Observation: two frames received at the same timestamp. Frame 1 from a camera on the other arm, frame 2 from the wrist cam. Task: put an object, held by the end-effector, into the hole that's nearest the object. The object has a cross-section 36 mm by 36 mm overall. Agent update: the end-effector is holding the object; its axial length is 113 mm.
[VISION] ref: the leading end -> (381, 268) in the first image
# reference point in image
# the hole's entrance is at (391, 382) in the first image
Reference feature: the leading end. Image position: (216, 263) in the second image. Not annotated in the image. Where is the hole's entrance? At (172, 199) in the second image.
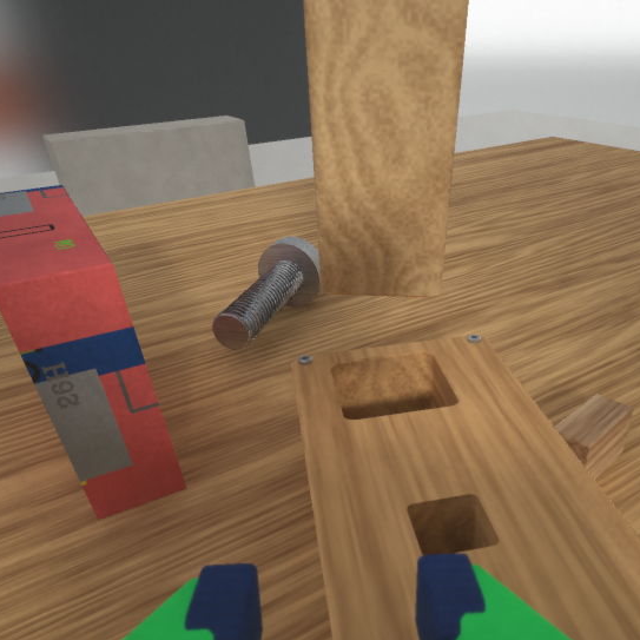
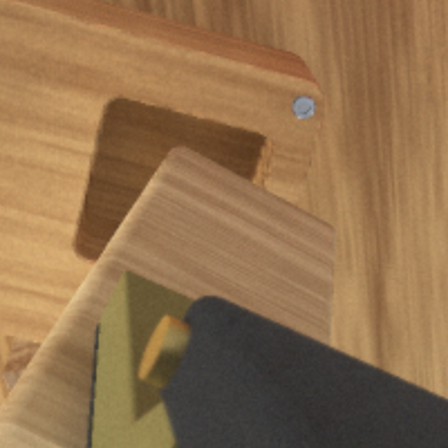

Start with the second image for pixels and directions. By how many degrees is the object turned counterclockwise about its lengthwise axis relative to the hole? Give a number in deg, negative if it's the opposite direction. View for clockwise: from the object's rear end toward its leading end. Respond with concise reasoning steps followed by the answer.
Across its leading end, its midline runs from (138, 222) to (293, 303)
Matched to the hole, that would run from (132, 238) to (299, 287)
So it's rolled about 12° clockwise
Answer: -12
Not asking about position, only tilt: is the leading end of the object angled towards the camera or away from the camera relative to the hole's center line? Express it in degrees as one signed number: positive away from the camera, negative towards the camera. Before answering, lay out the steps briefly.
Leading end at (216, 263)
10 mm back along its center line: (210, 280)
If it were straight, that would be at (217, 280)
The difference has a component of 0.2 px towards the camera
At about 4.99 px/mm, that's 0.2 / 4.99 = 0.0 mm
Its rear end leans asin(0.0 / 10) = 0° that way
Answer: 0
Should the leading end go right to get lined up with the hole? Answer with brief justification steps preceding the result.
Leading end at (216, 263), hole at (172, 199)
Gap along the axis ≈ 36.6 mm
Pushed straight in, it lands at (212, 209)
Its miss has a component of 39.4 px right
Scale that way ≈ 4.4 px/mm
Offset = 39.4 / 4.4 = 9.0 mm
Answer: No
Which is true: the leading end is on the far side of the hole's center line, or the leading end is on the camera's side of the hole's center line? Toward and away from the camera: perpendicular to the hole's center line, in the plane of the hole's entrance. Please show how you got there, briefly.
The second image: leading end at (216, 263), hole at (172, 199)
The first image: leading end at (381, 268), hole at (391, 382)
Let g be the gap along the axis, d the offset away from the second image's camera, and s the offset to the right in the second image
s ≈ 9.0 mm
In the second image it looks 12.1 mm out along the axis: 0.28 g + 0.96 d - 0.06 s = 12.1
In the first image it looks 36.2 mm out along the axis: 0.86 g + 0.23 d + 0.45 s = 36.2
Solving: g = 36.7 mm, d = 2.5 mm
Answer: Far side
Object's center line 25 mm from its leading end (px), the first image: (383, 188)
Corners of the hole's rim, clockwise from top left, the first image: (329, 363), (431, 350), (461, 403), (344, 420)
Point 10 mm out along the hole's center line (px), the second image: (171, 211)
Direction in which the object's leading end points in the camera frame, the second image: [0.11, -0.41, 0.90]
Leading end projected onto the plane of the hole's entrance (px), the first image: (386, 369)
